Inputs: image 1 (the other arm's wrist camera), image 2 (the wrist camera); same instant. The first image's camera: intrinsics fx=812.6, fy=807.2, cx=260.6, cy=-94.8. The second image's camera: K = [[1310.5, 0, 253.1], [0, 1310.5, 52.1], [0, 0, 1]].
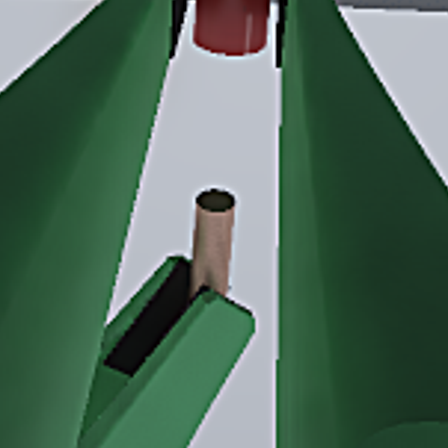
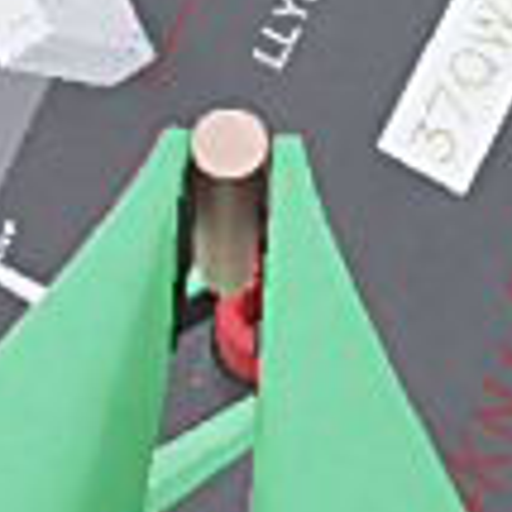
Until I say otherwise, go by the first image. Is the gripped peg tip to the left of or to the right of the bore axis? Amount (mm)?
0.1 mm left

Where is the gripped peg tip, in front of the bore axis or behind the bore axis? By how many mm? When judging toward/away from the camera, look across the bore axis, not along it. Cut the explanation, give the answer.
7.6 mm in front

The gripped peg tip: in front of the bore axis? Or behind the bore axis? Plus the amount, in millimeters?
7.6 mm in front

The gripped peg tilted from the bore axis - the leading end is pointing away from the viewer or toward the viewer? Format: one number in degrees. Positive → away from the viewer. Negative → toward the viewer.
0

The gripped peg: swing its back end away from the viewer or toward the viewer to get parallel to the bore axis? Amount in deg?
0°

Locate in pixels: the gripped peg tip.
[215, 200]

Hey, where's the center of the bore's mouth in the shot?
[229, 40]

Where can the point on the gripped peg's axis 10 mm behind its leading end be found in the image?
[212, 243]

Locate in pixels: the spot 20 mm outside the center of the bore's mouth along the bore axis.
[222, 128]

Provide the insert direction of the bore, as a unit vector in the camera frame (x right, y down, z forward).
[0.09, -0.97, -0.23]

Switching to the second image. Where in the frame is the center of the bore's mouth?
[265, 307]

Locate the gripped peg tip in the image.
[227, 266]

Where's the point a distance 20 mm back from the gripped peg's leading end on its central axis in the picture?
[228, 215]

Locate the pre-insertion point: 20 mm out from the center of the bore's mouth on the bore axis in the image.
[270, 267]

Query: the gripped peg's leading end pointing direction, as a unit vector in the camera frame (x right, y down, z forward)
[-0.02, 0.46, 0.89]

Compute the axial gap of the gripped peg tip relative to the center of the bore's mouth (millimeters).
32.2

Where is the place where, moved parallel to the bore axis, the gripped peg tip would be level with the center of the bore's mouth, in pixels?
[225, 331]

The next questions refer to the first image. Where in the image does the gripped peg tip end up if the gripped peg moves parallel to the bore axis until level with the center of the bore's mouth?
[227, 55]

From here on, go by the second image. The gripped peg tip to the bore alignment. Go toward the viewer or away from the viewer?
away
